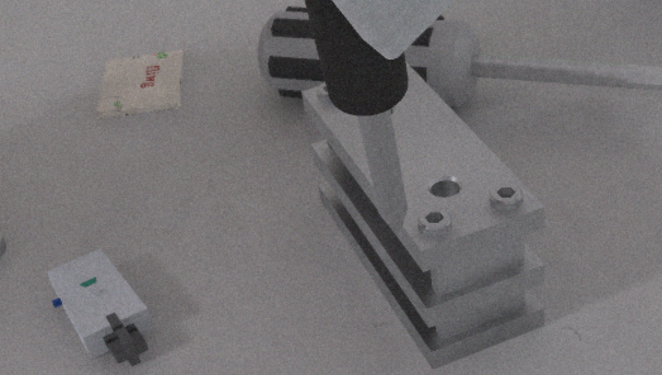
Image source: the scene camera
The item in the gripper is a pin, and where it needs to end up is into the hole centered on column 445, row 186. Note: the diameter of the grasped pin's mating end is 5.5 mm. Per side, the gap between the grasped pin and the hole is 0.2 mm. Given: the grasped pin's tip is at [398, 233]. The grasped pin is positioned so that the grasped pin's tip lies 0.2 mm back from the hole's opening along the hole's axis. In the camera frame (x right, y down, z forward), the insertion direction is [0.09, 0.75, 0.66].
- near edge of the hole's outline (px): [446, 195]
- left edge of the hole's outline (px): [430, 187]
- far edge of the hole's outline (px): [444, 177]
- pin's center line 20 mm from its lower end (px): [384, 167]
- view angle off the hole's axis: 53°
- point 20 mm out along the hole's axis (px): [439, 100]
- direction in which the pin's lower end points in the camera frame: [0.12, 0.54, 0.83]
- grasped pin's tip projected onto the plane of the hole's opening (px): [398, 234]

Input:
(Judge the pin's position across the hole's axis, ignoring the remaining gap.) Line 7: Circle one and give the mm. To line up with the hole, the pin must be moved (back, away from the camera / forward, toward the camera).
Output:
Back, away from the camera, 13.9 mm

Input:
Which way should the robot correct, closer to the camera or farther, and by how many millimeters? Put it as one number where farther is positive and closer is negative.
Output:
+13.9 mm

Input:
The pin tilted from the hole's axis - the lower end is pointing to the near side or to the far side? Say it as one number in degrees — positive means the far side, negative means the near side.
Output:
15

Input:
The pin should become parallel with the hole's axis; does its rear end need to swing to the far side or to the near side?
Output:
far side

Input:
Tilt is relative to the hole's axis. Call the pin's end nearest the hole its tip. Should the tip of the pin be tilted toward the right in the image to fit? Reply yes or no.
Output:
no
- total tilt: 15°
